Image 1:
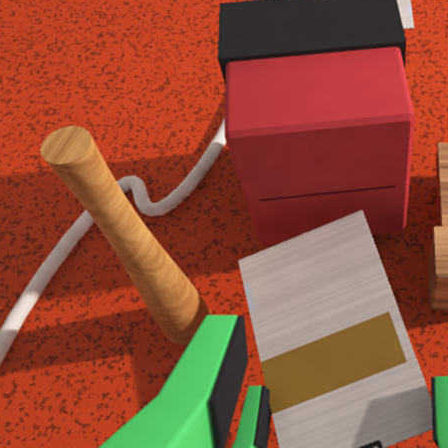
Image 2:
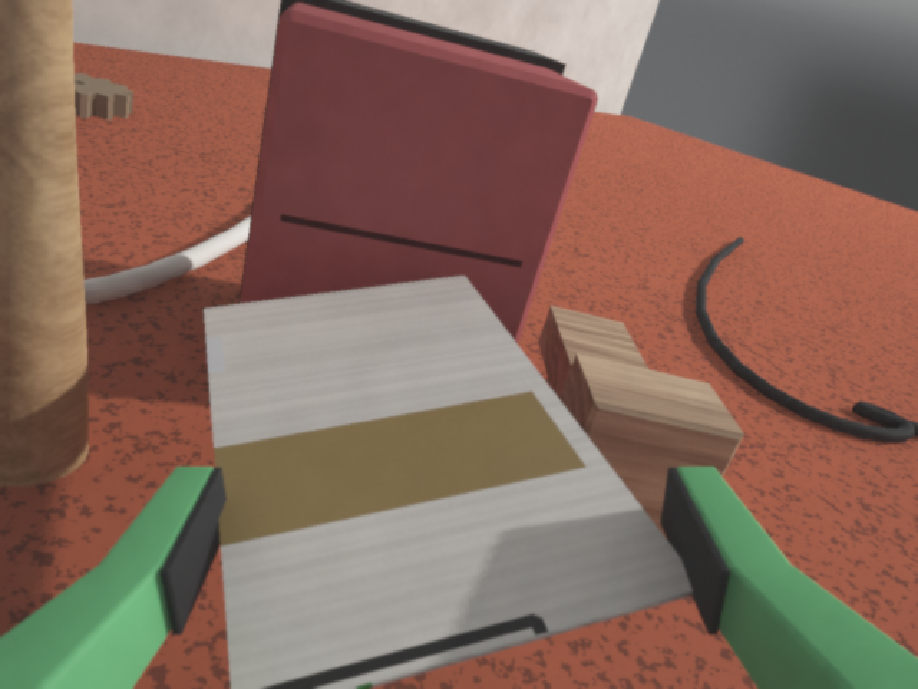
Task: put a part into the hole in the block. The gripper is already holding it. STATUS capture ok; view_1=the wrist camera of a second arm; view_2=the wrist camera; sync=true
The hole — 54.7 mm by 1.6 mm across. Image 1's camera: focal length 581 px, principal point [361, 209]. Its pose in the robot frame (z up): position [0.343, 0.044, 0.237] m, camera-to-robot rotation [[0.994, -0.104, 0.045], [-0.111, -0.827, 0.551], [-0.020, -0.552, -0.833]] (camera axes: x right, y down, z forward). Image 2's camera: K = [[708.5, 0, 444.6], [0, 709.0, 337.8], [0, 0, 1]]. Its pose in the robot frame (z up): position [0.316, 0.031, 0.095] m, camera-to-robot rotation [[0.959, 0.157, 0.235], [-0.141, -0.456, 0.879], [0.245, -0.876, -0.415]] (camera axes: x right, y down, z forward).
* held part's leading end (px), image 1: [299, 235]
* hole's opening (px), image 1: [328, 193]
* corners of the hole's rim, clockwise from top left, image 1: [261, 199], [394, 185], [393, 187], [261, 201]
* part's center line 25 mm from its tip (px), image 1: [315, 290]
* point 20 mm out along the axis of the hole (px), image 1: [332, 235]
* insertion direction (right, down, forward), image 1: [-0.11, -0.83, 0.55]
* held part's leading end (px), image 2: [340, 292]
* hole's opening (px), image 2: [406, 241]
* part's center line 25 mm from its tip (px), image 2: [367, 356]
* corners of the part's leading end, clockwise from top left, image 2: [211, 307], [458, 275], [458, 279], [211, 311]
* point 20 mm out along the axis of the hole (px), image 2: [415, 276]
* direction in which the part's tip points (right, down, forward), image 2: [-0.31, -0.50, 0.81]
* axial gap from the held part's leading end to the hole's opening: 1.27 cm
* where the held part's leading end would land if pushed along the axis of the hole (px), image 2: [340, 269]
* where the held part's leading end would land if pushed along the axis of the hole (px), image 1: [298, 209]
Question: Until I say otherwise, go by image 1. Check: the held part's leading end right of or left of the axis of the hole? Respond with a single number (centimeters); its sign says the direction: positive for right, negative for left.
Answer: -1.25
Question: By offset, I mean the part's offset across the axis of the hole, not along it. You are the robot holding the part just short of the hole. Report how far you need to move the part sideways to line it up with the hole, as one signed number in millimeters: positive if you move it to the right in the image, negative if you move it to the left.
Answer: +12.5 mm
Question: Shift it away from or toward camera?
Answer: Toward
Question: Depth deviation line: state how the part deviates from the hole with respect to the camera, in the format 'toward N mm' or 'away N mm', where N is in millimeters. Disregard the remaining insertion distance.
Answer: away 9.8 mm
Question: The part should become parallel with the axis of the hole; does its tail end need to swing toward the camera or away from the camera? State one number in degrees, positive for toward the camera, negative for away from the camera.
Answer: 1
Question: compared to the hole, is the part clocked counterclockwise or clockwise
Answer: counterclockwise
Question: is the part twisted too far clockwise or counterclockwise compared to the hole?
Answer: counterclockwise
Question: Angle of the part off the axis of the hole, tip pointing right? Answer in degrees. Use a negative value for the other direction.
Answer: -11
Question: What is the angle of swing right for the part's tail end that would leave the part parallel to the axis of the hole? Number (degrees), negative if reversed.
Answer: -11
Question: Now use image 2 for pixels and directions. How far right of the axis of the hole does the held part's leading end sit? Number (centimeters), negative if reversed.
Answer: -1.53
